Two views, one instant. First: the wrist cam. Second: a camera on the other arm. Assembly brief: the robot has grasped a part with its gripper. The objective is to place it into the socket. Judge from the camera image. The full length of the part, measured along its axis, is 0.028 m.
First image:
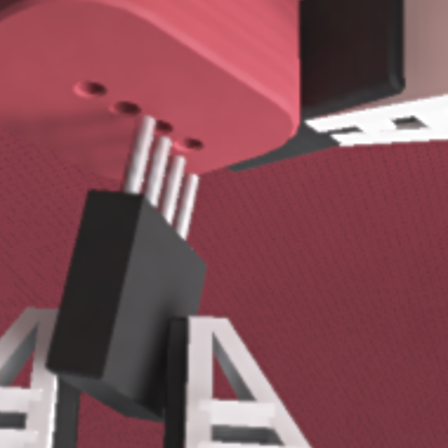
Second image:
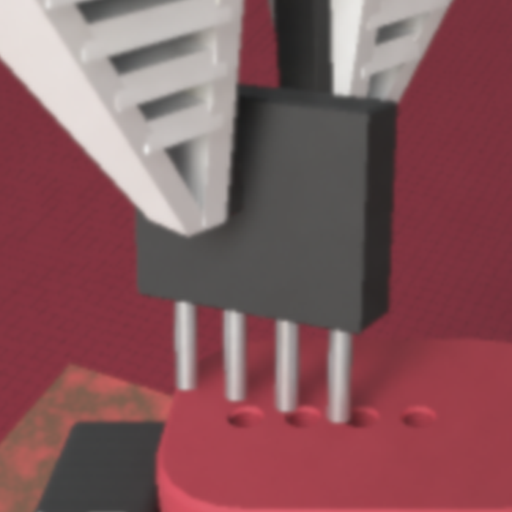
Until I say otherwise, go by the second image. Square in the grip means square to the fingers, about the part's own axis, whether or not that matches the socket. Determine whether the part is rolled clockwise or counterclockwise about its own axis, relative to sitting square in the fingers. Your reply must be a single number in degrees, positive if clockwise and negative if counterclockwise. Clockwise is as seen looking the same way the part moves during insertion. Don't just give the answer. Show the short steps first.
Across its tip, its midline runs from (179, 384) to (348, 419)
Square in the fingers, that would run from (200, 374) to (329, 430)
So it's rolled about 19° counterclockwise
Final answer: -19
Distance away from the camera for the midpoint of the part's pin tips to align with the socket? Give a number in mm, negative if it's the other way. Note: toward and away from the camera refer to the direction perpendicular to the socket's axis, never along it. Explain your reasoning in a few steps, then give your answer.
The second image: tip at (261, 401), socket at (332, 417)
The first image: tip at (169, 149), socket at (141, 118)
Let g be the gap along the axis, d the offset away from the second image's camera, and s the offset to the right in the second image
s ≈ -6.1 mm
In the second image it looks 1.6 mm out along the axis: 0.83 g + 0.56 d + 0.02 s = 1.6
In the first image it looks 3.2 mm across the axis (right is positive): -0.65 d - 0.76 s = 3.2
Solving: g = 0.6 mm, d = 2.2 mm
Final answer: -2.2
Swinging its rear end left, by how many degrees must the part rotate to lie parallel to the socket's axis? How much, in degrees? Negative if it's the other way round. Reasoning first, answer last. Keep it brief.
Tip at (261, 401)
20 mm back along its center line: (262, 182)
If it were straight, that would be at (248, 196)
The difference has a component of 14.2 px right
At about 12.22 px/mm, that's 14.2 / 12.22 = 1.2 mm
Its rear end leans asin(1.2 / 20) = 3° that way, so its tip points left
Final answer: 3
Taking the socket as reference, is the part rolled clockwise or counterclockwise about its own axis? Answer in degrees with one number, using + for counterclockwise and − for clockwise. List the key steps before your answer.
Across its tip, its midline runs from (179, 384) to (348, 419)
Matched to the socket, that would run from (166, 397) to (357, 404)
So it's rolled about 23° clockwise
Final answer: -23
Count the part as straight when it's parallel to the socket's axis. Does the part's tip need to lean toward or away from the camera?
It needs to lean away from the camera.
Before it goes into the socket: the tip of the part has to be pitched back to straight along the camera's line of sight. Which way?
Away from the lens
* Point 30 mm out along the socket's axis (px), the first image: (124, 404)
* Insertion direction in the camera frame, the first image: [0.07, -0.90, 0.43]
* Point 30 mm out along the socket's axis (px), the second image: (321, 91)
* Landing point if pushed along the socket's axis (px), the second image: (262, 406)
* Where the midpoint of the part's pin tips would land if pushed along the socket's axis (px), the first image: (169, 144)
